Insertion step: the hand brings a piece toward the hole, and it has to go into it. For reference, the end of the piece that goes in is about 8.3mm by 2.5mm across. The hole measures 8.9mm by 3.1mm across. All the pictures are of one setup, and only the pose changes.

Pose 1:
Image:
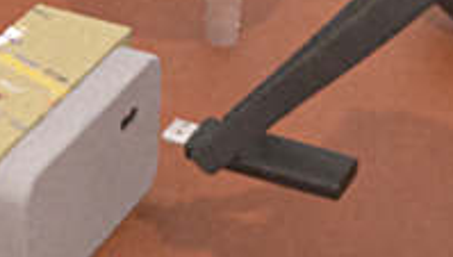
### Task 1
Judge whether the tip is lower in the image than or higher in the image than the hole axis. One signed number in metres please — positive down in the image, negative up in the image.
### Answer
0.0000
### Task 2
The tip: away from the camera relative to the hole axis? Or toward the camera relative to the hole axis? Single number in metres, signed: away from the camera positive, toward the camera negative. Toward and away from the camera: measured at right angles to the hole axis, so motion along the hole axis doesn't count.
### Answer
0.0000
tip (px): (169,129)
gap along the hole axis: 0.0107 m

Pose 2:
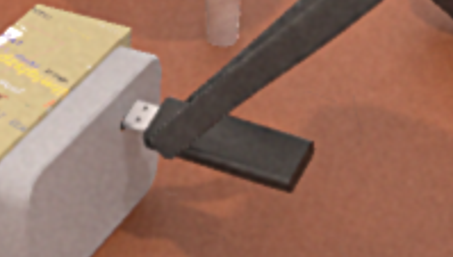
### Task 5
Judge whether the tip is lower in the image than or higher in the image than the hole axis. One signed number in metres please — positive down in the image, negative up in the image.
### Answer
-0.0013
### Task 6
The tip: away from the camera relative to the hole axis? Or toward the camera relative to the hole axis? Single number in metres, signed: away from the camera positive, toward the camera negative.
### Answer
-0.0009
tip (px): (130,113)
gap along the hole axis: 0.0003 m

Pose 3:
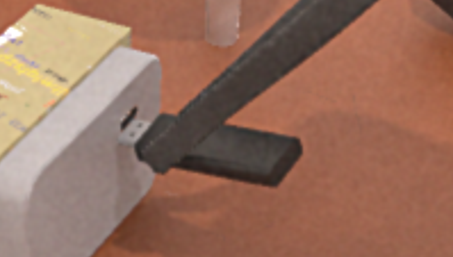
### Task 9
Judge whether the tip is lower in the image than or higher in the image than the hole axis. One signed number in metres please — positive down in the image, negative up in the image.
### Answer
+0.0032
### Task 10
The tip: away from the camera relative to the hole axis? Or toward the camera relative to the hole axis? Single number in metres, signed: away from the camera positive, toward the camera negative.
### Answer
-0.0024
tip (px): (126,132)
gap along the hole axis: 0.0014 m
